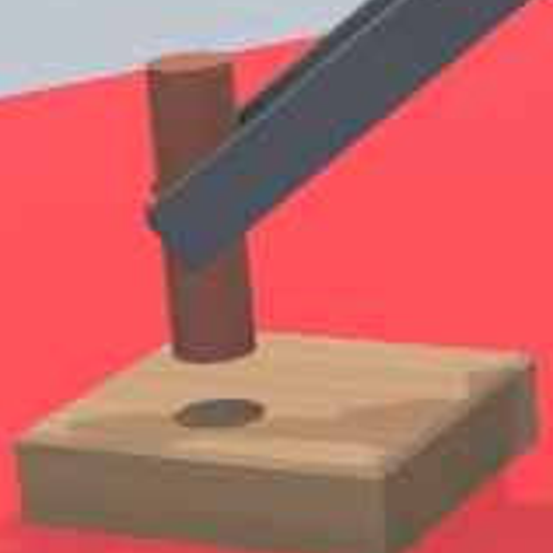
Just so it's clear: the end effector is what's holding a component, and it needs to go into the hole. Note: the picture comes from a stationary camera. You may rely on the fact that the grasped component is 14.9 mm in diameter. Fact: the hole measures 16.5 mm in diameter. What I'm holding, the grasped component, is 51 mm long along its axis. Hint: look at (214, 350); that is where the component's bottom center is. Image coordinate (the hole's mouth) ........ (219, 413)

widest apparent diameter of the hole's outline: 92 px
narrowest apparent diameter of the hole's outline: 30 px
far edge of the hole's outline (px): (218, 399)
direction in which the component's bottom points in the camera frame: [0.08, 0.93, 0.37]
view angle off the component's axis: 73 deg
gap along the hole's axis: 12.0 mm
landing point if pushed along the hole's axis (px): (219, 414)
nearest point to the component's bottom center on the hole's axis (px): (213, 349)
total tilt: 0 deg
